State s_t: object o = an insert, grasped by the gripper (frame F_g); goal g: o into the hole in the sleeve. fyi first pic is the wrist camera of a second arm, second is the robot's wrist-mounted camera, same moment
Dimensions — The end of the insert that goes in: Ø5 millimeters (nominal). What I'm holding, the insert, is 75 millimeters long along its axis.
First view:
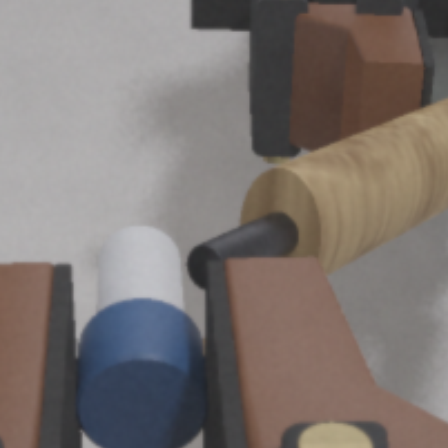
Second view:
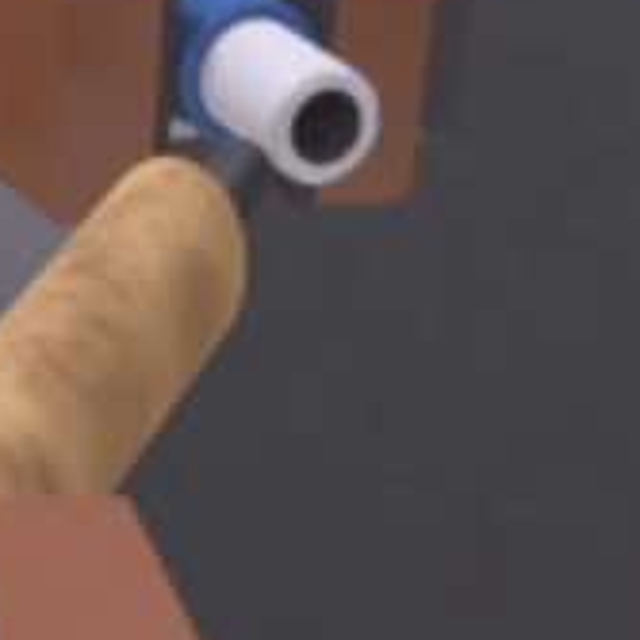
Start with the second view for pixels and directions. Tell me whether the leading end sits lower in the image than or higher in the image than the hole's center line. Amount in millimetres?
2.2 mm lower
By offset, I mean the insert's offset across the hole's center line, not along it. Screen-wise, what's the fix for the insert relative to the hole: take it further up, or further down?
Take it further up on the screen.
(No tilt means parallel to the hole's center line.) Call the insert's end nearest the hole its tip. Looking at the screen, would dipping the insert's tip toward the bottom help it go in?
Yes
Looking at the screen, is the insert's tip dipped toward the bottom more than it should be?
No
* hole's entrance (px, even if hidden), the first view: [139, 260]
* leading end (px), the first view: [205, 268]
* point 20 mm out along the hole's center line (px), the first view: [137, 167]
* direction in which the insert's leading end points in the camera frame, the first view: [-0.59, 0.34, -0.73]
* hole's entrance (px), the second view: [326, 127]
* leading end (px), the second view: [241, 170]
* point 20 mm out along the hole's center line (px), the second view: [446, 211]
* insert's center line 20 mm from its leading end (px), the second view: [137, 304]
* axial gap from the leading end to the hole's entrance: 1.6 mm
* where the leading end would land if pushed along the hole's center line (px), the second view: [233, 163]
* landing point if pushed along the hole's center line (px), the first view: [206, 277]
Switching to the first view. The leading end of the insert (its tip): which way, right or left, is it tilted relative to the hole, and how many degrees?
Left, 37°
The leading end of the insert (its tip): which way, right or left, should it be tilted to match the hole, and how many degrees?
Right, 37°
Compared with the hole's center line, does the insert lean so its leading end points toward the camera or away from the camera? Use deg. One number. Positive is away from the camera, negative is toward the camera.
-15
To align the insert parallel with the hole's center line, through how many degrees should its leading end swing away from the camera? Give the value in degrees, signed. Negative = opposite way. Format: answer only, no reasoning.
15
